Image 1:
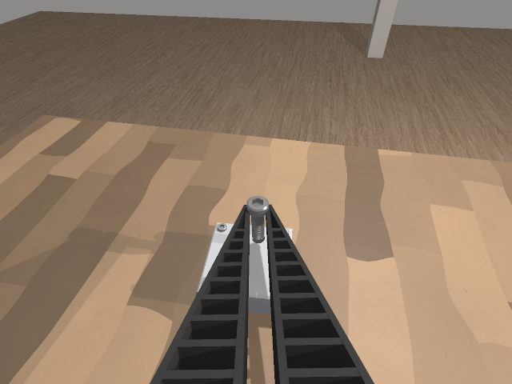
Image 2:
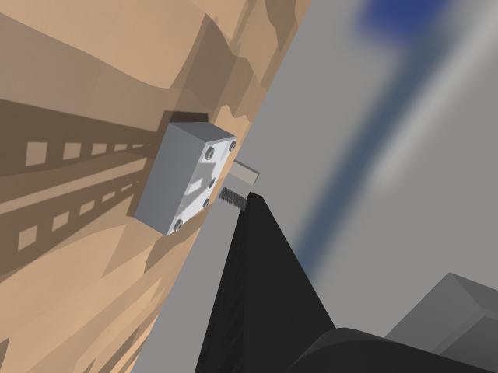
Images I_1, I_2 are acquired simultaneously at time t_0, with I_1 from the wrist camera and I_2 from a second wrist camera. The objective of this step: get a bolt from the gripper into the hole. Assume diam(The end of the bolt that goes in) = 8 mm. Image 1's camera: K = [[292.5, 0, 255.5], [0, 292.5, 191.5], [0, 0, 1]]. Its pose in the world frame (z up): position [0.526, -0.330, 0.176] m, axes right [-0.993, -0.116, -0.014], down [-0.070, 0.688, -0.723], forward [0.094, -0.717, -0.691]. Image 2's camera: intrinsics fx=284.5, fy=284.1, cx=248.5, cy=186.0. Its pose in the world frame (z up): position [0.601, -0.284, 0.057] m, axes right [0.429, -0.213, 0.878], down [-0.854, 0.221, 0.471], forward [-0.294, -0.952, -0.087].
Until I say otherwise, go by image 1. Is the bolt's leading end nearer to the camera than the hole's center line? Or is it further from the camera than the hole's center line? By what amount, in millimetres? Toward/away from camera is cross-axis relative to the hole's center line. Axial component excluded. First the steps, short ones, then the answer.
Image 1: tip at [258, 235], hole at [258, 238]
Image 2: tip at [221, 192], hole at [212, 183]
Let g be the gap along the axis, d the offset away from image 1's camera, and s the offset to the right in image 1
s ≈ -0.1 mm
In image 1 it looks 1.7 mm out along the axis: 0.61 g + 0.8 d = 1.7
In image 2 it looks 7.8 mm out along the axis: 0.98 g + 0.18 d + 0.09 s = 7.8
Solving: g = 8.8 mm, d = -4.6 mm
Final answer: Nearer, 4.6 mm
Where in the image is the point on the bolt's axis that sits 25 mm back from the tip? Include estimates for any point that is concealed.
[257, 208]
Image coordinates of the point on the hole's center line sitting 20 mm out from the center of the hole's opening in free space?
[258, 217]
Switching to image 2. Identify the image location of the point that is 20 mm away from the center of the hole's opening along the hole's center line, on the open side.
[240, 198]
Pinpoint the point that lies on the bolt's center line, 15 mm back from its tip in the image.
[243, 204]
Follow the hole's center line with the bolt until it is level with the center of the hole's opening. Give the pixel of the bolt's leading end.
[209, 185]
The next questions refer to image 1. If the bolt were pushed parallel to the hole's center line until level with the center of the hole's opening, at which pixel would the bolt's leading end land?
[258, 243]
